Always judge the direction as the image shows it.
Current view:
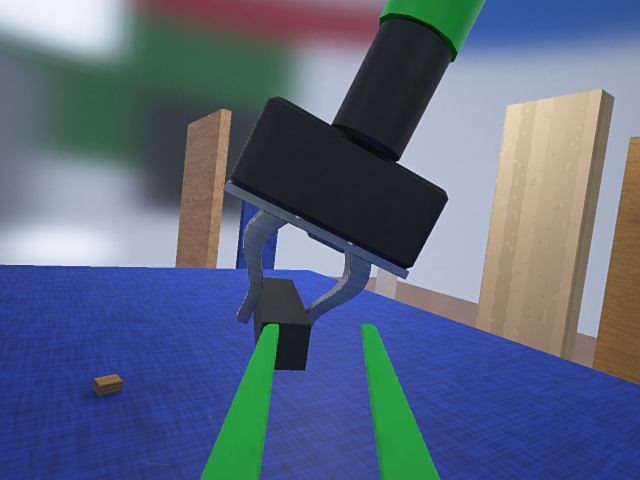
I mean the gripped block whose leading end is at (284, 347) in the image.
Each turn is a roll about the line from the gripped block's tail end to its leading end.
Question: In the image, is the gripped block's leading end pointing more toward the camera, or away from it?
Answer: Toward
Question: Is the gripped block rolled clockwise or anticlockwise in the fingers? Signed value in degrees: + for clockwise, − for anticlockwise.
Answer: -20
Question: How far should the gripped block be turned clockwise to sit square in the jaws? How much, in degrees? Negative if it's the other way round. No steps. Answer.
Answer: +20
